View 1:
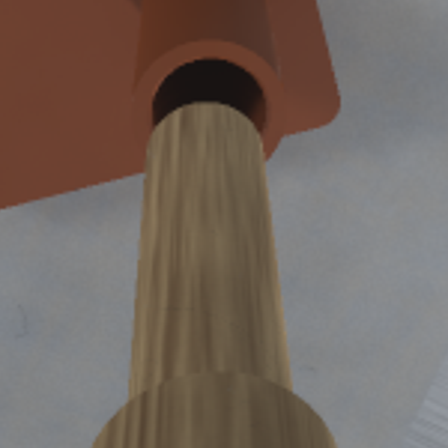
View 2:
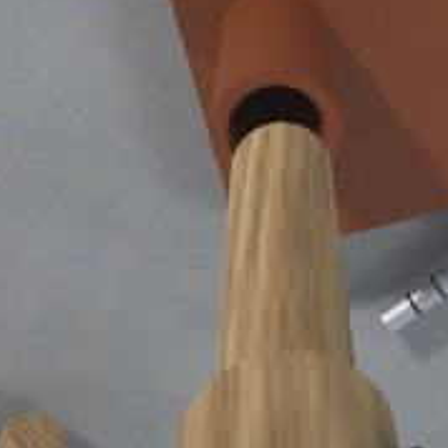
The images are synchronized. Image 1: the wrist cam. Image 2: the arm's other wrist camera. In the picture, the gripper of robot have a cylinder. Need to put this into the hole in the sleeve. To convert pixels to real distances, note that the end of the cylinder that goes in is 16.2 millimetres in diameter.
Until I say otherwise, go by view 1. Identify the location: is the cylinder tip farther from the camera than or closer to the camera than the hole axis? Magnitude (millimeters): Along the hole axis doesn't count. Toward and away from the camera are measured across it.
0 mm
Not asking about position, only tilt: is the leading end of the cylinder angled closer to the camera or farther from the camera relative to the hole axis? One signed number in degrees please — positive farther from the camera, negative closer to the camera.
0
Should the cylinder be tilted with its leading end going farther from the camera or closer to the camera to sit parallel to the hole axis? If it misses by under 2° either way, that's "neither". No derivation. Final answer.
neither
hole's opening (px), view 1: (209, 113)
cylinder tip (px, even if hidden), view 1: (204, 154)
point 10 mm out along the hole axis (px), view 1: (210, 142)
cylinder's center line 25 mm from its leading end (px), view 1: (207, 246)
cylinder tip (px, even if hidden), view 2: (281, 166)
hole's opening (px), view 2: (275, 132)
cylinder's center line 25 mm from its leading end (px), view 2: (283, 244)
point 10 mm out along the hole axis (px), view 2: (276, 157)
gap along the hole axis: 14 mm
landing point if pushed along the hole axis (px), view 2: (280, 132)
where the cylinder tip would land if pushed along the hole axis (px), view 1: (203, 114)
